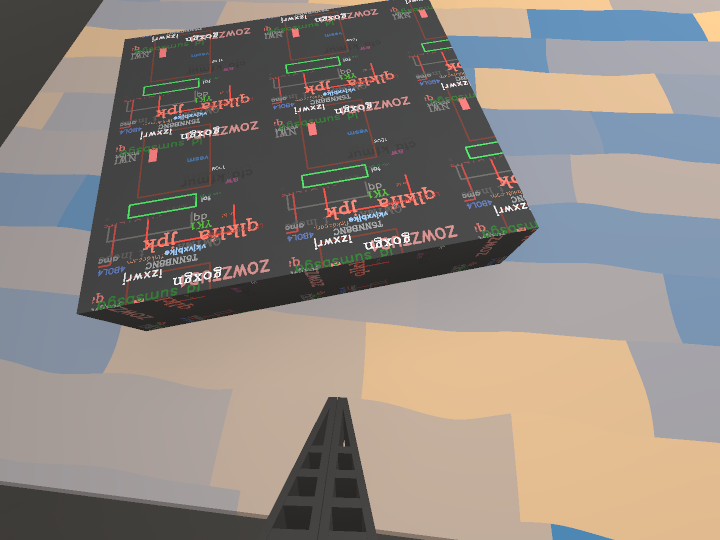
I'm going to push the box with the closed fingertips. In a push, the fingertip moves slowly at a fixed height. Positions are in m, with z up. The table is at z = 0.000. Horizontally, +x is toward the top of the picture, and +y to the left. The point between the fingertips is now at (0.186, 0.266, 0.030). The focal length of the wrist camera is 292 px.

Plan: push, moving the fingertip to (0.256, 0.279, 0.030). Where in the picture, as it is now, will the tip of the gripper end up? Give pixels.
(310, 226)

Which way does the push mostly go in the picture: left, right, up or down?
up

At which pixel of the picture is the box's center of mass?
(301, 144)

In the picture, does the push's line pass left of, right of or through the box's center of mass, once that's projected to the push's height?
Through it

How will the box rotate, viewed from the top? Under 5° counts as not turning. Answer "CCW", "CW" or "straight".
straight

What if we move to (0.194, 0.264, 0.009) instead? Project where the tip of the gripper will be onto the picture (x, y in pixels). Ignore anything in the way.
(347, 385)

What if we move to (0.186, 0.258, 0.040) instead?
(359, 415)
